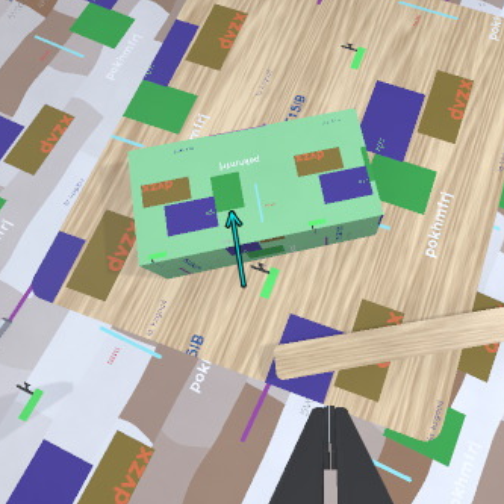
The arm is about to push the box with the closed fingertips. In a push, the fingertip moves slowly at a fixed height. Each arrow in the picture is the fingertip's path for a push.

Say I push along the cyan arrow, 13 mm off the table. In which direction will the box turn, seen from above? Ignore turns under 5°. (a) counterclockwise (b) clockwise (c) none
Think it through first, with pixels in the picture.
The push goes from [243, 285] to [231, 213].
In the picture, it goes mostly up.
The center of mass is at [259, 195]. Projected to the push's height, it's at [261, 201].
The push's line passes left of the center of mass.
Pushing up, left of the center of mass, turns it clockwise.
Answer: b
